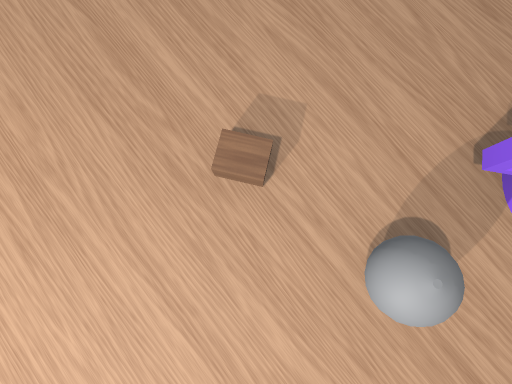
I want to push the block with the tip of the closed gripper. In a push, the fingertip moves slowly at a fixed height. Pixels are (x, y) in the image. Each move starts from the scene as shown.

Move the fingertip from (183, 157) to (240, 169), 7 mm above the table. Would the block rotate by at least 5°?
Yes.

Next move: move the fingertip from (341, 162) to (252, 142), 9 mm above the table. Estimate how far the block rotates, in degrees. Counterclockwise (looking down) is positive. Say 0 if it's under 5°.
37

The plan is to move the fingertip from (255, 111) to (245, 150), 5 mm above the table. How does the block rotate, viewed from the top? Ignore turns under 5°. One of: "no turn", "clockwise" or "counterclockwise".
no turn

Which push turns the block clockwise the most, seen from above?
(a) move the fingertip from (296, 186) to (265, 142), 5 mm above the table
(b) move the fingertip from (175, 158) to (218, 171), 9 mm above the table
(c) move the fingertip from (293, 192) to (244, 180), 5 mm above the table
(c)
